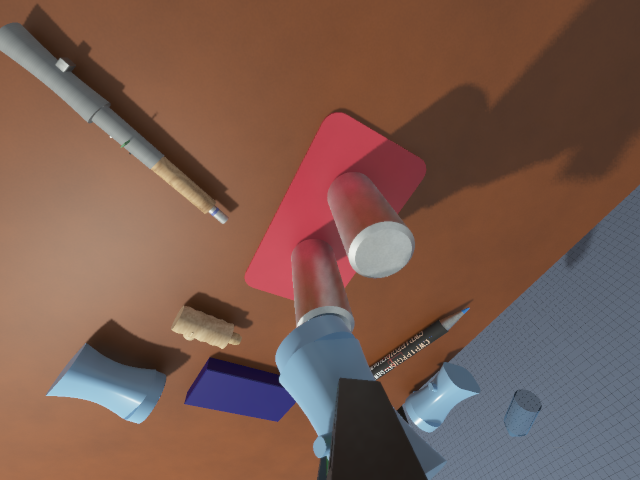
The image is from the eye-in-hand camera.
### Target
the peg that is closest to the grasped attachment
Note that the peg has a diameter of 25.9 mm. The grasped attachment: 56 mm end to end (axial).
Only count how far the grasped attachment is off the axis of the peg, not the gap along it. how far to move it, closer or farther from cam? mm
farther, 1.6 mm

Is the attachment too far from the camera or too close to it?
Too close to the camera, by 1.6 mm.

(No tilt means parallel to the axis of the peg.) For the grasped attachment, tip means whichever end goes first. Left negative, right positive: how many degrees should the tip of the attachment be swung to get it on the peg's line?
20°

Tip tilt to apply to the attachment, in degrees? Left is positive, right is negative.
-20°

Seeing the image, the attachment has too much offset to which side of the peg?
The left

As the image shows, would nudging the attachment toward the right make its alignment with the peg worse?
No

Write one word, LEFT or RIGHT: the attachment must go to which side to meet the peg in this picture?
RIGHT

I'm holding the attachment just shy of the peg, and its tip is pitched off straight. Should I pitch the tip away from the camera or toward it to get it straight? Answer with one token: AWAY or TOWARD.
AWAY

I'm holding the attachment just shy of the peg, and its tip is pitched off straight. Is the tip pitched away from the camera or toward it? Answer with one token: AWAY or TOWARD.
TOWARD
